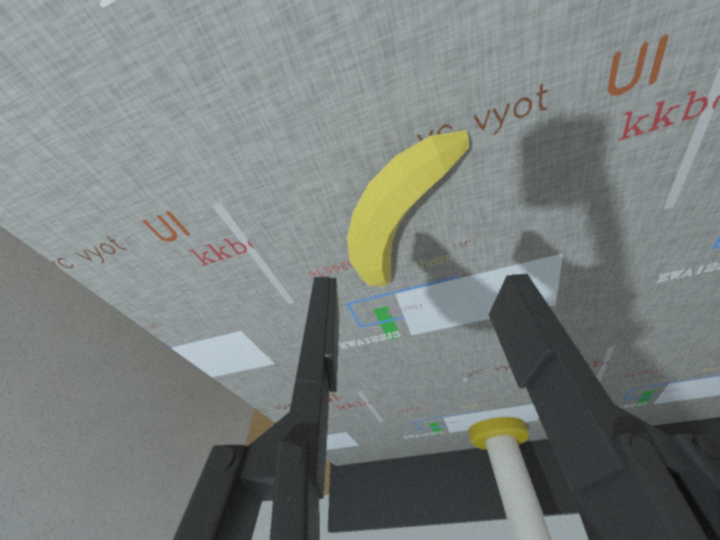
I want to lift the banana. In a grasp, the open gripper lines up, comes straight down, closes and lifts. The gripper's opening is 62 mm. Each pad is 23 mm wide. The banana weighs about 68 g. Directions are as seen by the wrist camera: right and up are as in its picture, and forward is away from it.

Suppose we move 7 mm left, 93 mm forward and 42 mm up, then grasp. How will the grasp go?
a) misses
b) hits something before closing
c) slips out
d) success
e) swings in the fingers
d
